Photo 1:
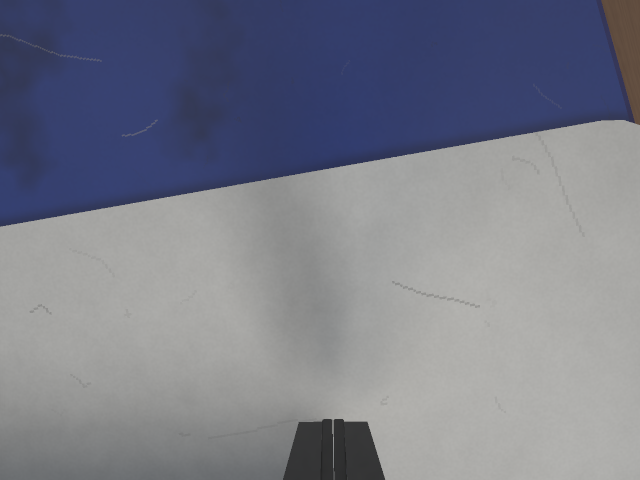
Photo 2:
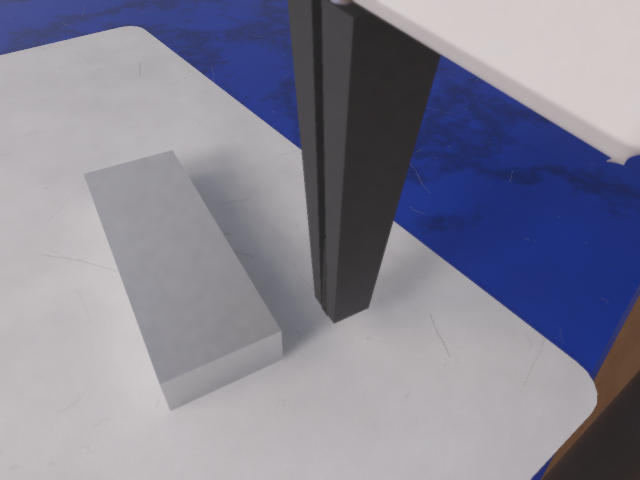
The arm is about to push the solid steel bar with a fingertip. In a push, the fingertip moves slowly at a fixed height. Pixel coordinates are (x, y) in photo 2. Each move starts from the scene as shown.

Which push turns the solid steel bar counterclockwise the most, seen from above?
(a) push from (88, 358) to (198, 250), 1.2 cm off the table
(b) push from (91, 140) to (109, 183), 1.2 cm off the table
(a)

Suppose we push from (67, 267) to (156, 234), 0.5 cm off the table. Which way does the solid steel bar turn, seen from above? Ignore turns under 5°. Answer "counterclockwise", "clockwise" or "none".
clockwise

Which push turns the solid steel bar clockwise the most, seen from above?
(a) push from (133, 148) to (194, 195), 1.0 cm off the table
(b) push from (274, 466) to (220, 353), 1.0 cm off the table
(a)
